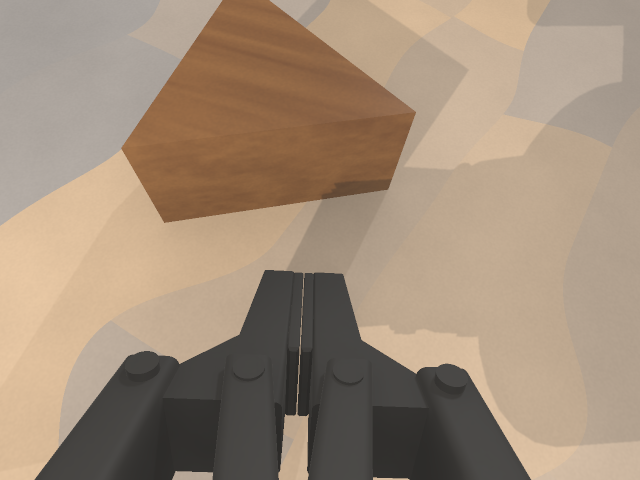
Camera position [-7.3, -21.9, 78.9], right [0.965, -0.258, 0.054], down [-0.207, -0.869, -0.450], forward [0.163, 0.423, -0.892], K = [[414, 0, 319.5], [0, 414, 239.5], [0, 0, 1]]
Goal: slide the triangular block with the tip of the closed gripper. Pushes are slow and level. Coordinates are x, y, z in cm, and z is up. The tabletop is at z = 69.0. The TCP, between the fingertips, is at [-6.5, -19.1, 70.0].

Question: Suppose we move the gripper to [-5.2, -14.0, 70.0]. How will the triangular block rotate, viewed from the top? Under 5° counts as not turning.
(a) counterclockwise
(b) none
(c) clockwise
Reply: a
